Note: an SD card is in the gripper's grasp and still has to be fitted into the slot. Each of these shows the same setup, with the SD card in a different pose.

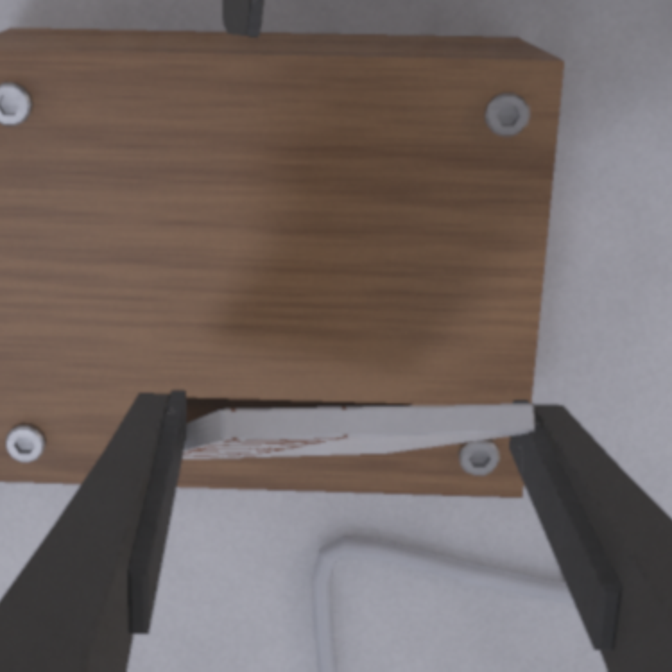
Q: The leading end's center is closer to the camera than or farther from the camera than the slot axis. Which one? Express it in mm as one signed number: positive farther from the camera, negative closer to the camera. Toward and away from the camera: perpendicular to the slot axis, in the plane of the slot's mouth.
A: -3
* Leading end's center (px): [271, 445]
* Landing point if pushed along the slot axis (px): [272, 388]
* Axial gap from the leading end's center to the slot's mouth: 14 mm

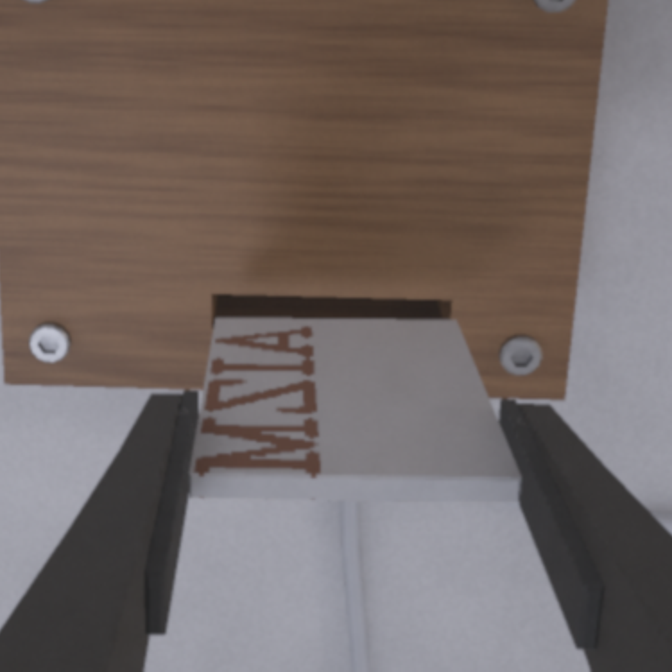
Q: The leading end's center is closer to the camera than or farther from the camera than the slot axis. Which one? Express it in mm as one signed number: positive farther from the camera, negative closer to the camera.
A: -2
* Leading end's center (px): [335, 327]
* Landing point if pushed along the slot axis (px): [331, 297]
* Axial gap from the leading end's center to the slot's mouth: 9 mm

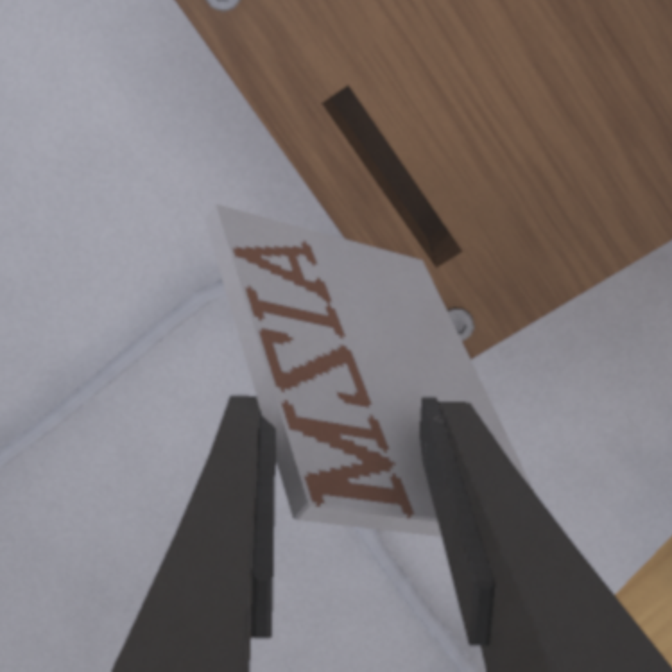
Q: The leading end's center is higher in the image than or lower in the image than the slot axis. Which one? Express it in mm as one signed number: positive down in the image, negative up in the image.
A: -3
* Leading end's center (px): [318, 240]
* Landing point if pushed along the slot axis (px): [320, 157]
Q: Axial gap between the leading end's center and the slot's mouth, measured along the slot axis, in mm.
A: Hard to tell when looking along the axis: about 25 to 40 mm. A side view would settle it.
